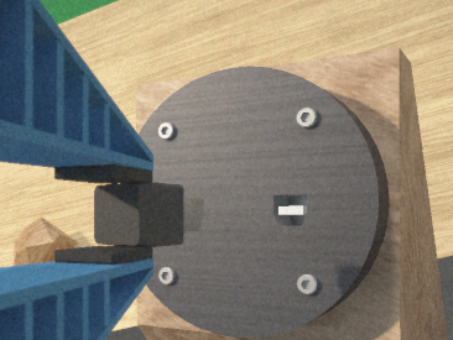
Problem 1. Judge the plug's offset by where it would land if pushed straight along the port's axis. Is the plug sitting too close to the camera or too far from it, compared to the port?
Too far

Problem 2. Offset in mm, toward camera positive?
-12 mm

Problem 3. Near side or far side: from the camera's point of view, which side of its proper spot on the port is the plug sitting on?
Far side

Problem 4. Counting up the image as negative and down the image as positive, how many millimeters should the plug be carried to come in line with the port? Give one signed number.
-1 mm
